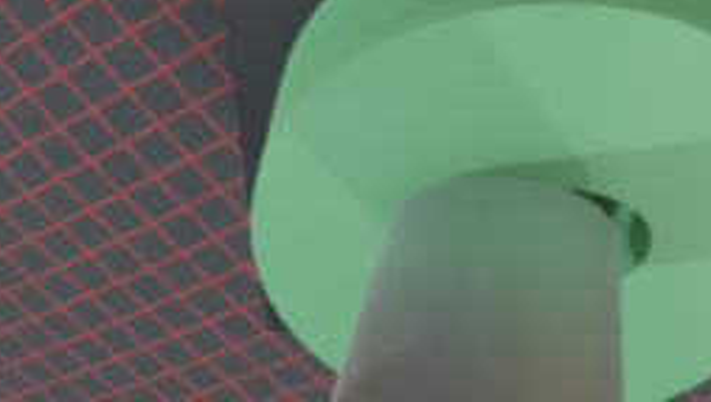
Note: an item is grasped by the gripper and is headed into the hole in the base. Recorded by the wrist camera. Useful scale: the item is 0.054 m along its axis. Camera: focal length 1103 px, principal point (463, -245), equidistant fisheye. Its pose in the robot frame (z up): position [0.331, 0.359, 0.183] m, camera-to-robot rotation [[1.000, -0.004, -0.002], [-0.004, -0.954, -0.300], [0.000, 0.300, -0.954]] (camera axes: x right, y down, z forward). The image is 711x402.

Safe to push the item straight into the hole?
No. Swing the item's tail end 6 deg right and 8 deg farther from the camera, pivoting on its tip. Shift the item 4.6 mm right and 4.6 mm farther from the camera. Then guide it straight in.
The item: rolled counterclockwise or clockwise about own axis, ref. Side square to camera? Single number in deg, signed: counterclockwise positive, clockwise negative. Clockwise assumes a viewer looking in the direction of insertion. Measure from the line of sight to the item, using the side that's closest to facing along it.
5
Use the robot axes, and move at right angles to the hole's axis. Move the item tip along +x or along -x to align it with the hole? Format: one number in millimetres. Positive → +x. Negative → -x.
4.9
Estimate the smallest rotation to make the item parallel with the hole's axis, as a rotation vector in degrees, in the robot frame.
[8, 6, 0]
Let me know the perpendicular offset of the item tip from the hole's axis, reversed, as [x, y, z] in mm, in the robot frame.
[4.9, -4.3, 0.0]
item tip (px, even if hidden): (502, 238)
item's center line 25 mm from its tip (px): (485, 364)
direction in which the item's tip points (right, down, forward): [0.11, -0.16, 0.98]
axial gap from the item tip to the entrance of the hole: 3.0 mm
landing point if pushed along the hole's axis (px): (502, 223)
